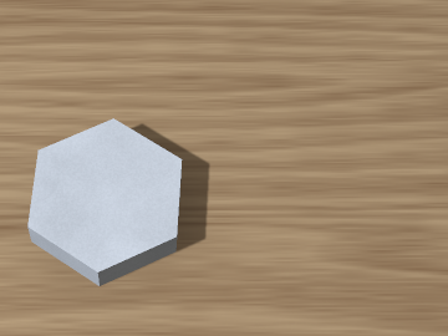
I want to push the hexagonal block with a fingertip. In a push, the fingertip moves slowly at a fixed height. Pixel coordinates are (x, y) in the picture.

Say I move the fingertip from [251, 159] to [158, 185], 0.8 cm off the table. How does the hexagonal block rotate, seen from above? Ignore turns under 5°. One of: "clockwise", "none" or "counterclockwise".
none
